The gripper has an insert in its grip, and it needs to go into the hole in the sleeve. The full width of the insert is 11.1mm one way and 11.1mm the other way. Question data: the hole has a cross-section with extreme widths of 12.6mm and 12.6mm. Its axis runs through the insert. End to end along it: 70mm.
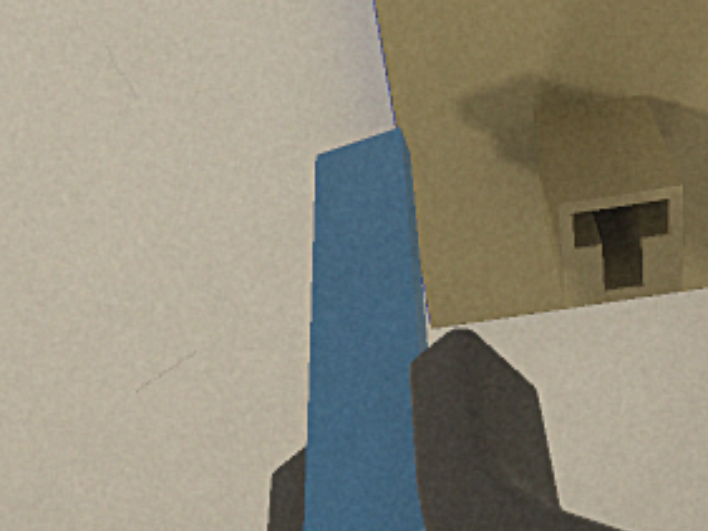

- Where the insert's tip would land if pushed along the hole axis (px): [373, 178]
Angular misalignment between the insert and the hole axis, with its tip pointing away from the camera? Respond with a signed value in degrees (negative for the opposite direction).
0
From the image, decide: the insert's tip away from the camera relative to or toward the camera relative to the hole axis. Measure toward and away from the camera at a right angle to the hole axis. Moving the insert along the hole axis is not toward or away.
Toward
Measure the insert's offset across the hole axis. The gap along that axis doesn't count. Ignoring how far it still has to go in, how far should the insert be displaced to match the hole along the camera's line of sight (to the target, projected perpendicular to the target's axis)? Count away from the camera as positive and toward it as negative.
+17.8 mm
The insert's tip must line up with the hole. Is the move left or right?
Right
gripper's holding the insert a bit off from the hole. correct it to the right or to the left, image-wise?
to the right
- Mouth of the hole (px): [622, 248]
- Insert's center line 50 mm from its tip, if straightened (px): [384, 434]
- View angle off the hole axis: 33 degrees
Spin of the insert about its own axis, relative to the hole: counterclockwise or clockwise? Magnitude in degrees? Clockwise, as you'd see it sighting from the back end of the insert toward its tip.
Counterclockwise, 10 degrees
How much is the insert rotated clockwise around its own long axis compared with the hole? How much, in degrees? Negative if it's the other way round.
-10
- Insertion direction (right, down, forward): [-0.07, -0.69, 0.72]
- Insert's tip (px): [373, 180]
